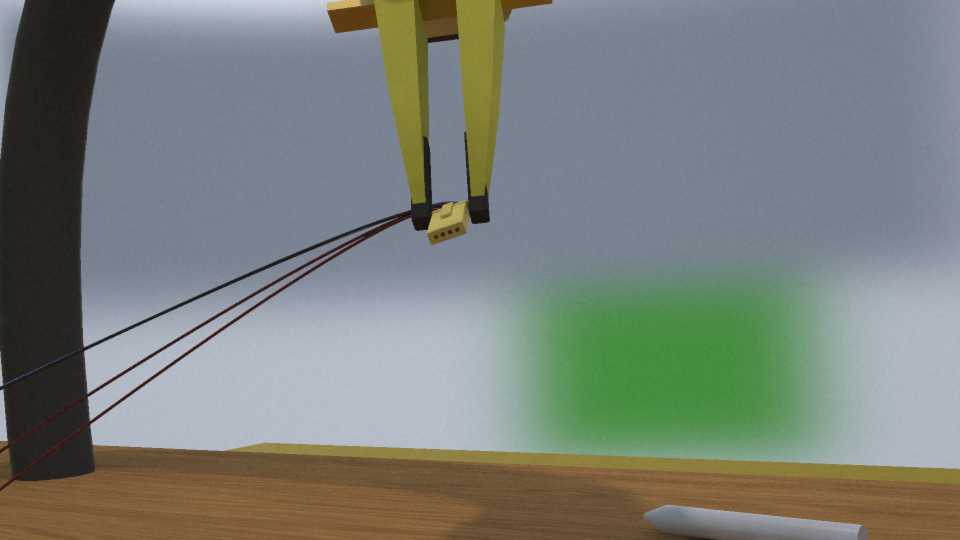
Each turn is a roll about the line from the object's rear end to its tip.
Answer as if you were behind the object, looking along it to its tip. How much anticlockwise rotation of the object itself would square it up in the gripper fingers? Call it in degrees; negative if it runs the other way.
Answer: 13

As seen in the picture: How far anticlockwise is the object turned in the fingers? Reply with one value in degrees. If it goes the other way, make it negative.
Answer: 13
